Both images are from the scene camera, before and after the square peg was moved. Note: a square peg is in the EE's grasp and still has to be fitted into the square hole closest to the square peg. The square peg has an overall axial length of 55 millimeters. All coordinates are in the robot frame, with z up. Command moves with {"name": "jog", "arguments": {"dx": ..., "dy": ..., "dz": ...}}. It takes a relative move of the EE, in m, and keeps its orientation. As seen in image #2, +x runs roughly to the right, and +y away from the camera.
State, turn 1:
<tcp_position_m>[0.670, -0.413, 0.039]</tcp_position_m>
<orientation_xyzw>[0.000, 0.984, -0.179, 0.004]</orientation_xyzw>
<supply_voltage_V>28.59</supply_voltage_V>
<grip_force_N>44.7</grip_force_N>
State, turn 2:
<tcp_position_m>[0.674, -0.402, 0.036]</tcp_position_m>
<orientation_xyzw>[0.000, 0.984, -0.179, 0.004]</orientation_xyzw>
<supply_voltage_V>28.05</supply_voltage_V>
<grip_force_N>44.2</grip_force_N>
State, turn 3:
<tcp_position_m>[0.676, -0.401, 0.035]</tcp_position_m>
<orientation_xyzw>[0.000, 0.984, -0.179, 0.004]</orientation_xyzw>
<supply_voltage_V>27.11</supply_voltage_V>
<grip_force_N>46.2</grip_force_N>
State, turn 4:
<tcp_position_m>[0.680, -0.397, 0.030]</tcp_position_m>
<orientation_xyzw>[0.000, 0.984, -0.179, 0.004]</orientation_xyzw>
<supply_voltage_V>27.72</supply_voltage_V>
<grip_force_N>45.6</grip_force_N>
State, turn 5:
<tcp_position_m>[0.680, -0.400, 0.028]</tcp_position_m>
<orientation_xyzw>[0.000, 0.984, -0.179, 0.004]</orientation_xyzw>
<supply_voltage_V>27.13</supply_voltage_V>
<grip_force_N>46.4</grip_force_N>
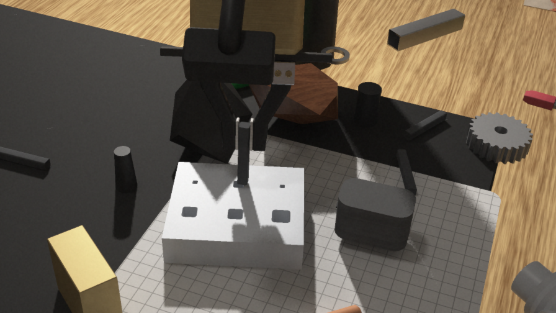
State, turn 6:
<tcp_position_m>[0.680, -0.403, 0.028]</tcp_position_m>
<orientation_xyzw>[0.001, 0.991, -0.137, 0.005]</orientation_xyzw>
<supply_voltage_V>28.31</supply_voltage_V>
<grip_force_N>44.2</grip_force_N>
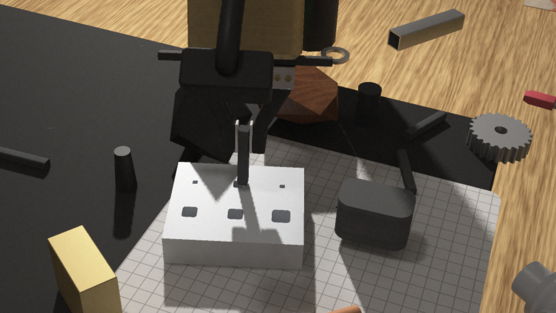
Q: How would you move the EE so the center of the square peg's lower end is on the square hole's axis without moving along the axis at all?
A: {"name": "jog", "arguments": {"dx": -0.003, "dy": -0.001, "dz": 0.000}}
